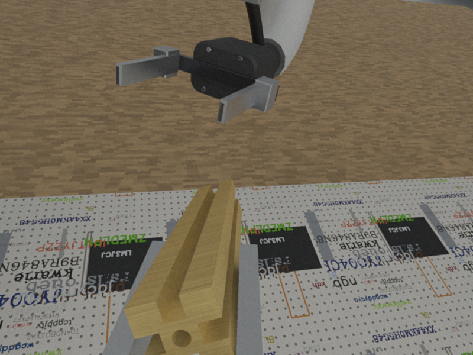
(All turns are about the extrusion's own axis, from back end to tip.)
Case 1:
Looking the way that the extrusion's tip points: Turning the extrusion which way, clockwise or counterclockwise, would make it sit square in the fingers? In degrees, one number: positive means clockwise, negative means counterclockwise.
17.8

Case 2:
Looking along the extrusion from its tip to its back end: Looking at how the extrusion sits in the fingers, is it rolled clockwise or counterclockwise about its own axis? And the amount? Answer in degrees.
17.8° clockwise

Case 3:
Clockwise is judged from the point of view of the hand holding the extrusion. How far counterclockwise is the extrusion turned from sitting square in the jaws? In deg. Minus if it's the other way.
17.8

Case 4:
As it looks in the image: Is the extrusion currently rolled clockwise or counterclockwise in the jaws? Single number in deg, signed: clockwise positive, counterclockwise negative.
-17.8
